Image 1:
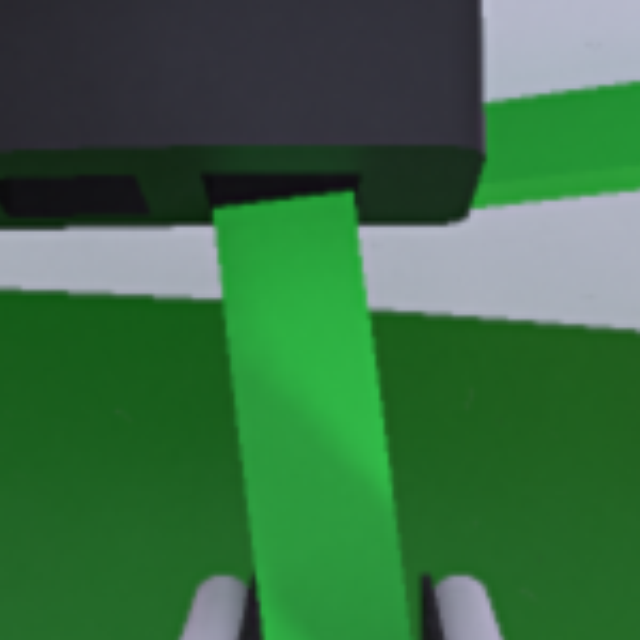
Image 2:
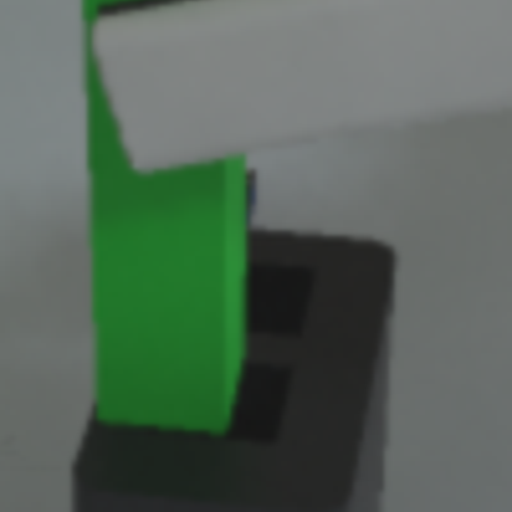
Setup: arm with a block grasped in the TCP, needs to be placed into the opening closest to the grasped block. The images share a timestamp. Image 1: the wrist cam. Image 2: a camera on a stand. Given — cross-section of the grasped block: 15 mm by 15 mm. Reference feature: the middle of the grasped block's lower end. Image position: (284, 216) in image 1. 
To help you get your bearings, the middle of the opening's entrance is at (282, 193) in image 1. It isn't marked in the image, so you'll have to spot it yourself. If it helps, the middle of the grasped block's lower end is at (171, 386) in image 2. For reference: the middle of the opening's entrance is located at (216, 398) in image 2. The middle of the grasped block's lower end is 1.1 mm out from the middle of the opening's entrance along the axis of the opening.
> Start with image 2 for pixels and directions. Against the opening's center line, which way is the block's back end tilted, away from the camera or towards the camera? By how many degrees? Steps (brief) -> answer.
Tip at (171, 386)
20 mm back along its center line: (169, 252)
If it were straight, that would be at (172, 239)
The difference has a component of 11.1 px towards the camera
At about 4.5 px/mm, that's 11.1 / 4.5 = 2.5 mm
Its back end leans asin(2.5 / 20) = 7° that way, so its tip points away from the camera
Final answer: Towards, 7°

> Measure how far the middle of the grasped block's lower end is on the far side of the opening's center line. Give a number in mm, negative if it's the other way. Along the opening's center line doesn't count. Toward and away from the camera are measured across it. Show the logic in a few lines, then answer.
Image 2: tip at (171, 386), opening at (216, 398)
Image 1: tip at (284, 216), opening at (282, 193)
Let g be the gap along the axis, d the offset away from image 2's camera, and s the offset to the right in image 2
s ≈ -5.3 mm
In image 2 it looks 1.3 mm out along the axis: 0.83 g + 0.56 d + 0.01 s = 1.3
In image 1 it looks 0.3 mm across the axis (right is positive): -0.98 d - 0.18 s = 0.3
Solving: g = 1.2 mm, d = 0.7 mm
Final answer: 0.7
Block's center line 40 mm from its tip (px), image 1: (329, 574)
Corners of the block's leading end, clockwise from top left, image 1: (211, 206), (352, 189), (351, 224), (222, 241)
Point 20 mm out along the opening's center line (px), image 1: (281, 376)
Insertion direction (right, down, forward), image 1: [0.00, -1.00, 0.03]
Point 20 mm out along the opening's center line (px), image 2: (219, 251)
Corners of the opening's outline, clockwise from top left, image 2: (158, 354), (294, 366), (276, 444), (135, 430)
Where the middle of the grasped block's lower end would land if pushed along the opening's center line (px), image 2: (171, 394)
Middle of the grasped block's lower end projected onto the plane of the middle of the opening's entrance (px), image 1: (284, 206)

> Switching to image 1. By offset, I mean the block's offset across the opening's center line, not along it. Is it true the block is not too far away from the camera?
No

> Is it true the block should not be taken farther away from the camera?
Yes
